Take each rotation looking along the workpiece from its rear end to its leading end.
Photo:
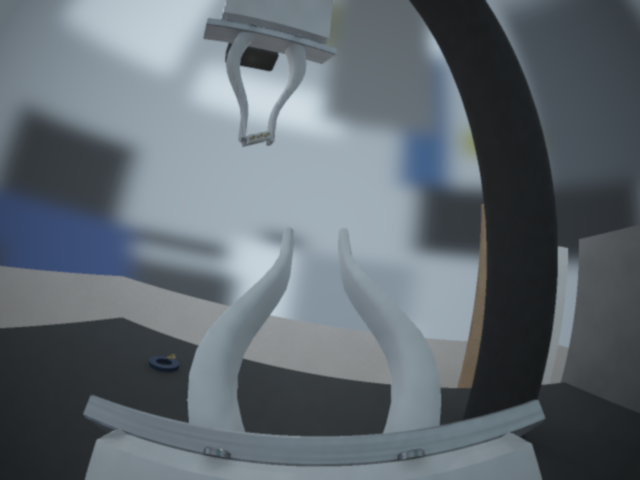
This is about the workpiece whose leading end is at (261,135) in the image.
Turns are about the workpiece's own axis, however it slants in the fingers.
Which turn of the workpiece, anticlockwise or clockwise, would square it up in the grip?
Anticlockwise
